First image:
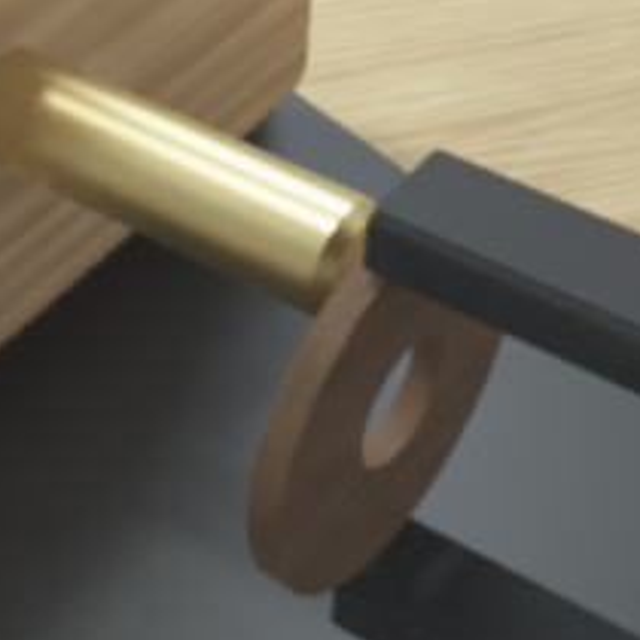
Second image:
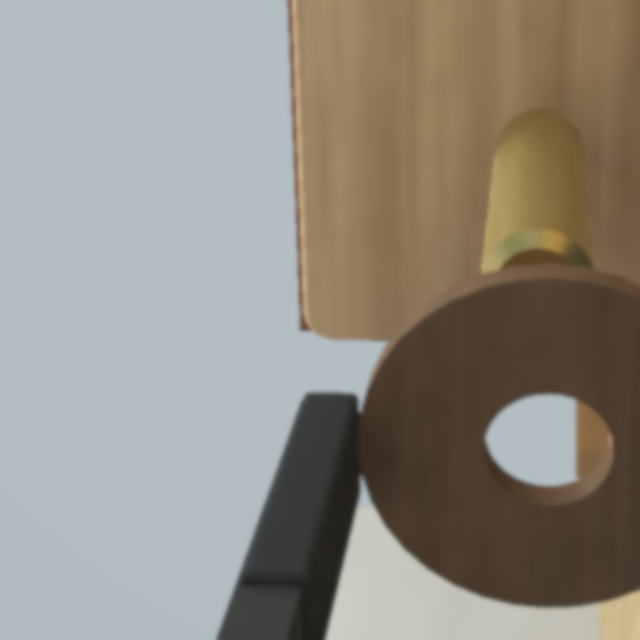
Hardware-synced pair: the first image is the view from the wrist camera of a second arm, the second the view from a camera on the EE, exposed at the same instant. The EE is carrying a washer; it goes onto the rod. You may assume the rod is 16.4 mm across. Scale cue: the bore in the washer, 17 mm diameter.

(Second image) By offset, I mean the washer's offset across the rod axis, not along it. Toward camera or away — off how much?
15.3 mm away from the camera.
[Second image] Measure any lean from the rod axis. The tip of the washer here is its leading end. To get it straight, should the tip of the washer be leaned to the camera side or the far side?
Lean it 2° to the far side.
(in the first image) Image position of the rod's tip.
(358, 265)
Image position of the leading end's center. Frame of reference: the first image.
(373, 385)
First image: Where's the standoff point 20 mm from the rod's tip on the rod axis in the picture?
(500, 331)
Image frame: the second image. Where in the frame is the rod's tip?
(537, 288)
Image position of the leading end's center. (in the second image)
(548, 431)
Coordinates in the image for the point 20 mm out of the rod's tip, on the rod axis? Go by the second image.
(536, 359)
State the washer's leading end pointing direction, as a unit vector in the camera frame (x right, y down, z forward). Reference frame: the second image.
[0.04, -0.30, 0.95]
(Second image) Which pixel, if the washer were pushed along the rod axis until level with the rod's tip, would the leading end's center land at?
(548, 386)
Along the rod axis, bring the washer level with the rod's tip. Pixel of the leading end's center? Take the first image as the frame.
(290, 344)
